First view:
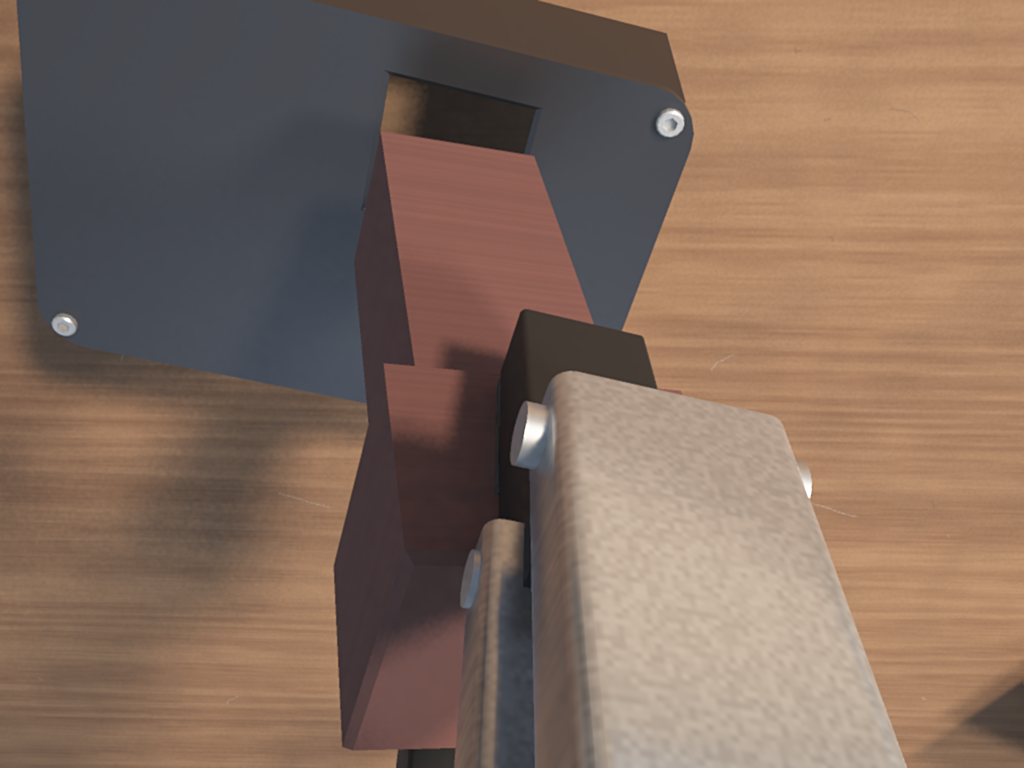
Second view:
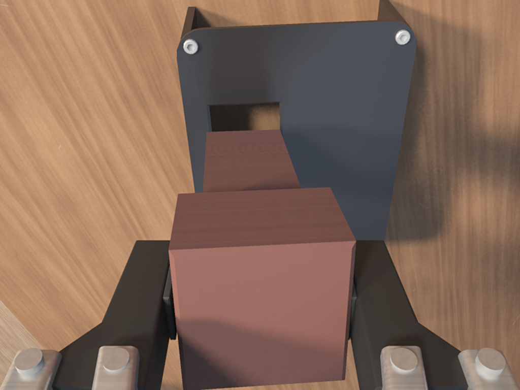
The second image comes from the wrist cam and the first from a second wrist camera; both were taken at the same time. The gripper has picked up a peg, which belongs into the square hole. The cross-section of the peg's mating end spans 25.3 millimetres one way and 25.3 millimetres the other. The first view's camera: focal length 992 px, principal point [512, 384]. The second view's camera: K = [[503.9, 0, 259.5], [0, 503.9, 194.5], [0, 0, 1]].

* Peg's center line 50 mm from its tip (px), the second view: [253, 232]
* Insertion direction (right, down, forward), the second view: [-0.04, -0.61, 0.79]
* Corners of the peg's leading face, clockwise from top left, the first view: [384, 133], [527, 157], [490, 272], [358, 256]
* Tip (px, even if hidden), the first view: [441, 207]
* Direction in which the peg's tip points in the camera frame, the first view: [-0.17, -0.68, 0.71]
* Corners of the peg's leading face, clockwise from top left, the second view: [209, 133], [277, 131], [277, 192], [212, 195]
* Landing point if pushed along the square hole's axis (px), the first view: [450, 156]
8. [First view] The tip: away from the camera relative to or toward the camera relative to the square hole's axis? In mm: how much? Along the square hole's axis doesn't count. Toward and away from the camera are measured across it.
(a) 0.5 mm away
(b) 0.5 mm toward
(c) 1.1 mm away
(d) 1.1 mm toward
d
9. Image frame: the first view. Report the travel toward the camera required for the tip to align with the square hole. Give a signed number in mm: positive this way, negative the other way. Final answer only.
-1.1
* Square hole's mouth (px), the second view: [246, 136]
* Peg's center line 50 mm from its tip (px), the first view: [485, 417]
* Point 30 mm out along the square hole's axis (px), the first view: [433, 244]
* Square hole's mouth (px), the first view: [448, 161]
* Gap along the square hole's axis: 19.6 mm
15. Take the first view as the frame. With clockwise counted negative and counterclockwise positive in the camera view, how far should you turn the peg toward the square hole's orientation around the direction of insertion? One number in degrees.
+2°
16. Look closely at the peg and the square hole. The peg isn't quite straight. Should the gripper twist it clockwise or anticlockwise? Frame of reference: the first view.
anticlockwise
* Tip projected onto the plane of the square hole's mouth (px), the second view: [243, 135]
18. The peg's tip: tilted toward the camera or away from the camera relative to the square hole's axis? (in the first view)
Toward
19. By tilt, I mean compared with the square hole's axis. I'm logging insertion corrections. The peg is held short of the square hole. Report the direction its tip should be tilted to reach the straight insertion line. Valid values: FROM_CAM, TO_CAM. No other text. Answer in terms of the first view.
FROM_CAM
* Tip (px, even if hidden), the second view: [244, 163]
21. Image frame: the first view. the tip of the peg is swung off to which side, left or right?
left
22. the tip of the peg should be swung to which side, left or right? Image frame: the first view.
right
